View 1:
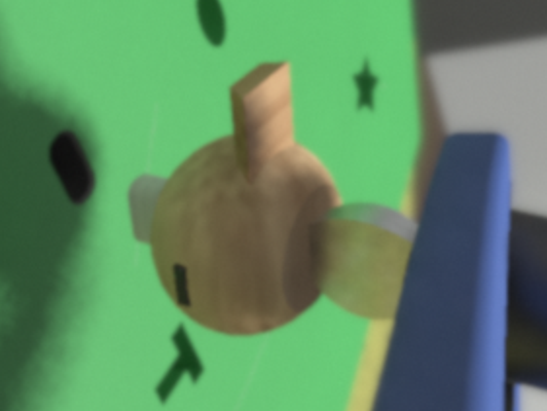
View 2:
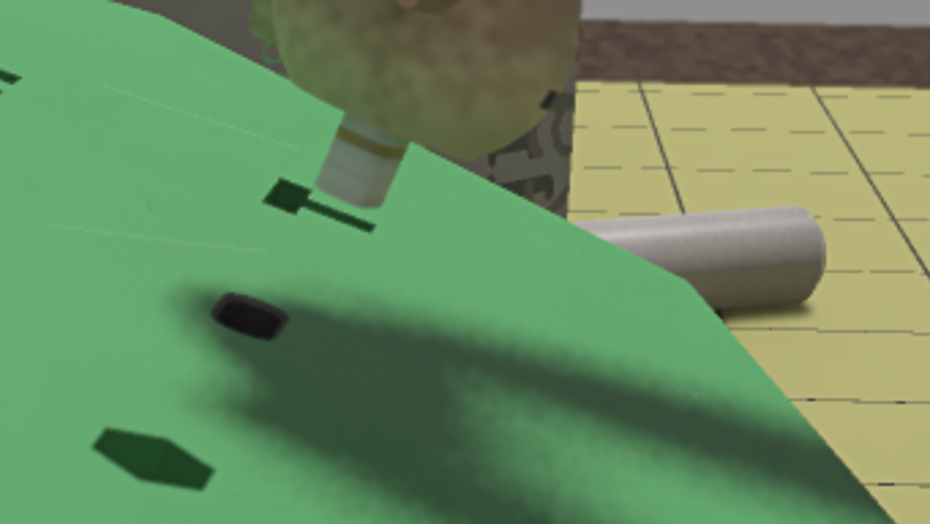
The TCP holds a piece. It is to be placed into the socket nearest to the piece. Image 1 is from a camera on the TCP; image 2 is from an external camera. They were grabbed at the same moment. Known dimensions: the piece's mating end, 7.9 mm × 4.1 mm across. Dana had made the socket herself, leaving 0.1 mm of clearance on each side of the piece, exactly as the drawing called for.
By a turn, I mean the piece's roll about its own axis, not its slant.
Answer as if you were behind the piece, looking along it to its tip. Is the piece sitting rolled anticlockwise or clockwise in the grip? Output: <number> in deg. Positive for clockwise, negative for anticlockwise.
14.9
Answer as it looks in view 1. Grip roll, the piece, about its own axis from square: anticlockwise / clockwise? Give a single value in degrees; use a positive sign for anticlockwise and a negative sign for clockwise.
-14.9
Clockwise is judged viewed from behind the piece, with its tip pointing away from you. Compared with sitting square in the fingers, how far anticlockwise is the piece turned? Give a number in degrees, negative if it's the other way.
-14.9
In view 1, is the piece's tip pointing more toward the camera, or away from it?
away
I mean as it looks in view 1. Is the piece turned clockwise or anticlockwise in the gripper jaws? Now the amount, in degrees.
14.9° clockwise
